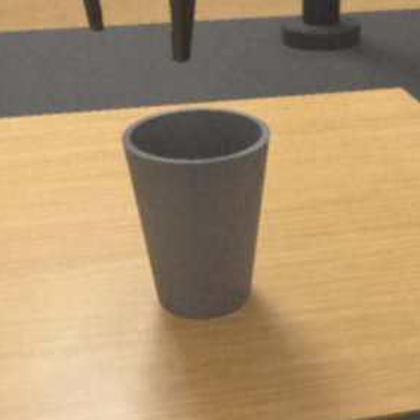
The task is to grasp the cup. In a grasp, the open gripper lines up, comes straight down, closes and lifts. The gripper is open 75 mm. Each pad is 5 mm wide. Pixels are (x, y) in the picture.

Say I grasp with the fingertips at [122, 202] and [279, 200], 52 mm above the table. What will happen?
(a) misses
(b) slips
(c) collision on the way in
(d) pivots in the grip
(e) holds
e
